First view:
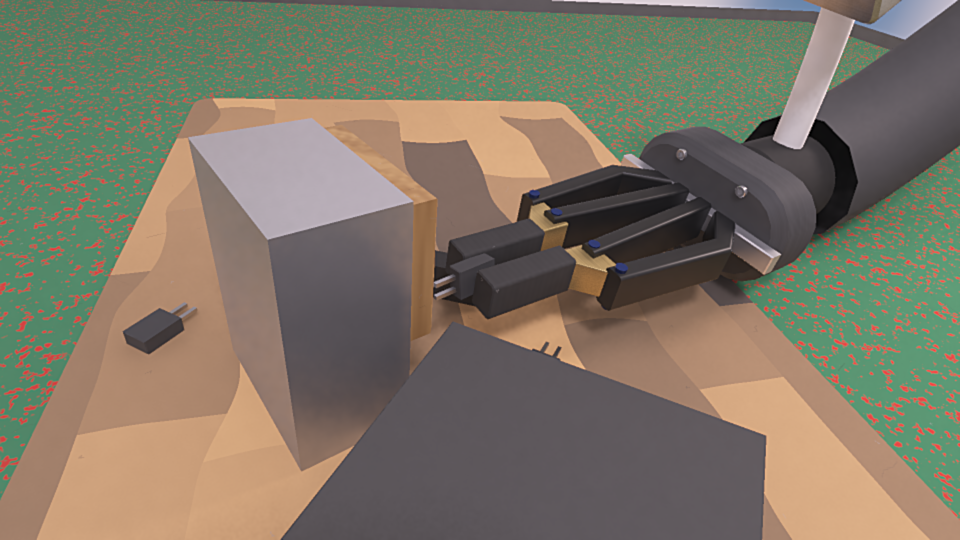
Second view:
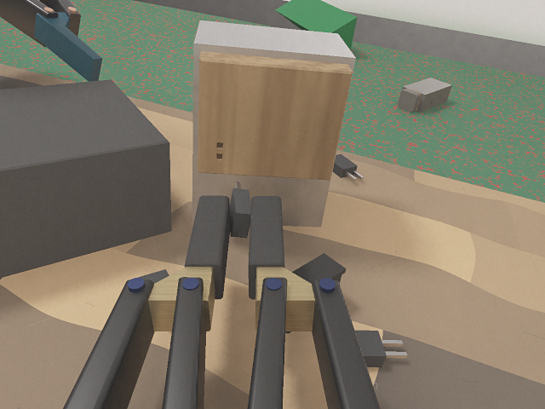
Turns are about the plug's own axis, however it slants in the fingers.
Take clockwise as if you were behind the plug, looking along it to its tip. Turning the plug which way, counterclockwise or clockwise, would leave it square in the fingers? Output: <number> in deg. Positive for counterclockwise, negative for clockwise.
12
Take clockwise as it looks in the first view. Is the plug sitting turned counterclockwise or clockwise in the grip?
counterclockwise
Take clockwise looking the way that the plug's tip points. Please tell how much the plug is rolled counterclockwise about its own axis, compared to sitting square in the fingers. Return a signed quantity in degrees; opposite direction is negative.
-12
